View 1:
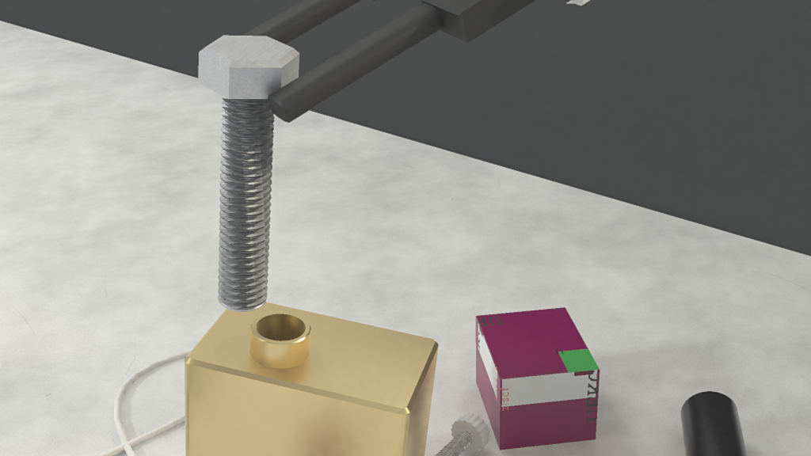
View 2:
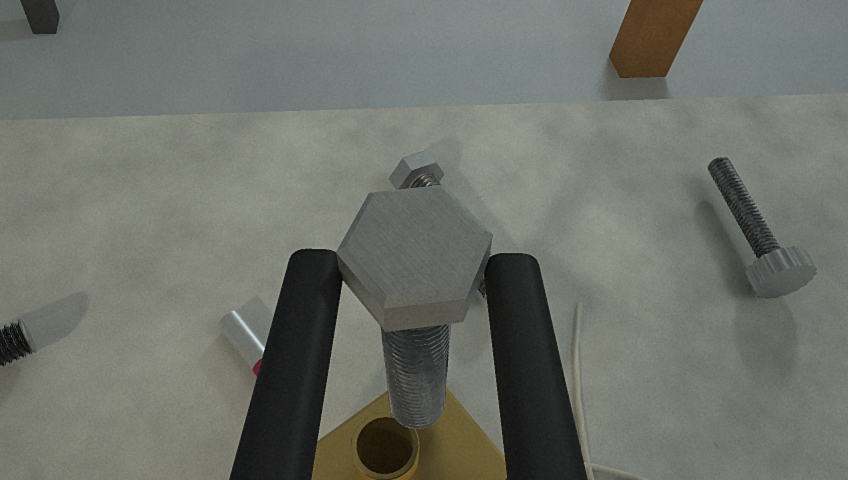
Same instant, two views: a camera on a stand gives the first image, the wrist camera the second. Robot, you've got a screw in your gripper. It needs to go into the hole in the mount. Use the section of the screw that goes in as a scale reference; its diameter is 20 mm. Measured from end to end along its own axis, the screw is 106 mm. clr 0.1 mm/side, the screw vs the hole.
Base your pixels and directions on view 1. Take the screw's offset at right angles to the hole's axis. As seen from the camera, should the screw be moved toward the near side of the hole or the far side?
near
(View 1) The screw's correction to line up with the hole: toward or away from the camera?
Toward
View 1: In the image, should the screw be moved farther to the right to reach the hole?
Yes
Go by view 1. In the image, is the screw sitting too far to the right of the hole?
No
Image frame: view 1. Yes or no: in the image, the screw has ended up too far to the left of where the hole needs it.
Yes
